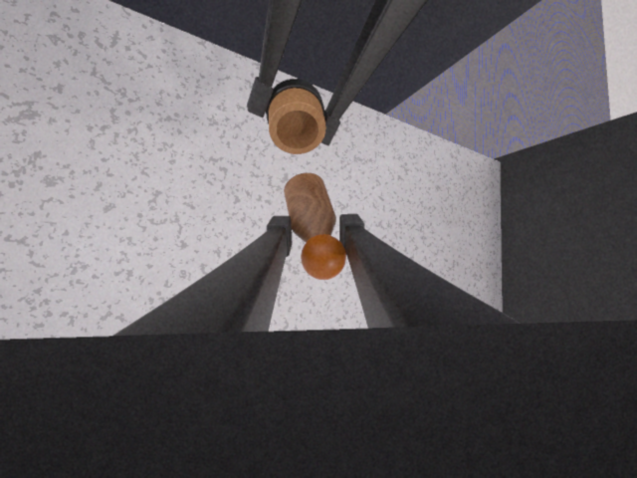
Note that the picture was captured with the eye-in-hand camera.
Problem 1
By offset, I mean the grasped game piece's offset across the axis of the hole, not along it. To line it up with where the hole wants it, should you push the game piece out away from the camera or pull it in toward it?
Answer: Pull in

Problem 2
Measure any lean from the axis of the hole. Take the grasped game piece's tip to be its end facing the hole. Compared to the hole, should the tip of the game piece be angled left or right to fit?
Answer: Right.
